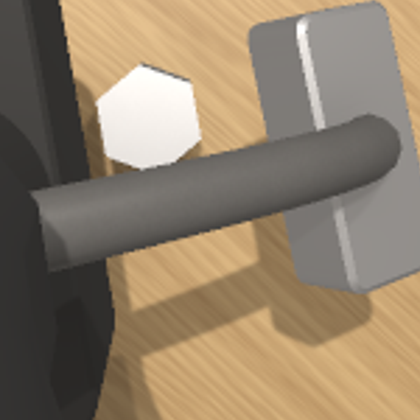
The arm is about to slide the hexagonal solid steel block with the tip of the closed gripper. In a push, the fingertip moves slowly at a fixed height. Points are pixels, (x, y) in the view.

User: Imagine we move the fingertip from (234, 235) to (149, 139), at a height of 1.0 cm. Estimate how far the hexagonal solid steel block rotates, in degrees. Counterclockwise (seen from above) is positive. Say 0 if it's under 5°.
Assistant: -31
